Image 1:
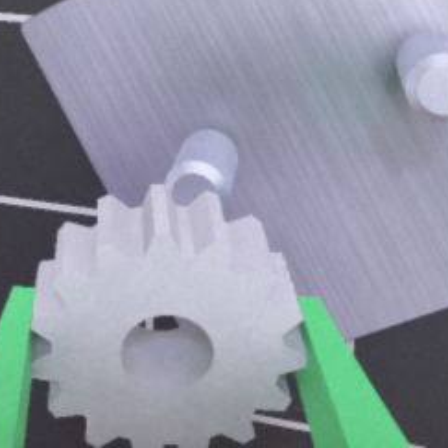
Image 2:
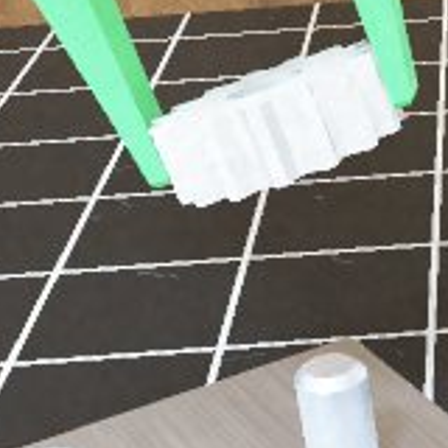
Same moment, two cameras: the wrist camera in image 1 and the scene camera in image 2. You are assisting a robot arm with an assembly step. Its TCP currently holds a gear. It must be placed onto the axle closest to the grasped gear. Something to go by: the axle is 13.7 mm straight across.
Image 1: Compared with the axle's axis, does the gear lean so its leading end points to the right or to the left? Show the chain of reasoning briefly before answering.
Leading end at (161, 296)
10 mm back along its center line: (165, 338)
If it were straight, that would be at (149, 328)
The difference has a component of 18.3 px to the right
At about 6.7 px/mm, that's 18.3 / 6.7 = 2.7 mm
Its rear end leans asin(2.7 / 10) = 16° that way, so its leading end points to the left
Final answer: Left

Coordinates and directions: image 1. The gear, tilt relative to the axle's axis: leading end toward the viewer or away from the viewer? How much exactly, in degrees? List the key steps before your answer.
Leading end at (161, 296)
10 mm back along its center line: (165, 338)
If it were straight, that would be at (149, 328)
The difference has a component of 3.7 px away from the viewer
At about 5.78 px/mm, that's 3.7 / 5.78 = 0.6 mm
Its rear end leans asin(0.6 / 10) = 3° that way, so its leading end points toward the viewer
Final answer: 3° toward

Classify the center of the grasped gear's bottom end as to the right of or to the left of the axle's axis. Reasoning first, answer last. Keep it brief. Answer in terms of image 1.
Leading end at (161, 296), axle at (194, 195)
Gap along the axis ≈ 40.7 mm
Pushed straight on, it lands at (197, 199)
Its miss has a component of 4.2 px to the right
Scale that way ≈ 4.83 px/mm
Offset = 4.2 / 4.83 = 0.9 mm
Final answer: Right
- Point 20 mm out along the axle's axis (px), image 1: (178, 235)
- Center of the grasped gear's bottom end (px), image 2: (293, 158)
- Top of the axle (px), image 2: (329, 365)
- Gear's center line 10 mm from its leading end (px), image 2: (271, 103)
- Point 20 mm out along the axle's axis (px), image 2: (313, 268)
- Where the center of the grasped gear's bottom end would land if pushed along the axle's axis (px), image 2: (326, 363)

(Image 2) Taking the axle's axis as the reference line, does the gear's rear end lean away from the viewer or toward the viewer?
Away

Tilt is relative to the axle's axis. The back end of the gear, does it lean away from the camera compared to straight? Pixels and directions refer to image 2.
Yes
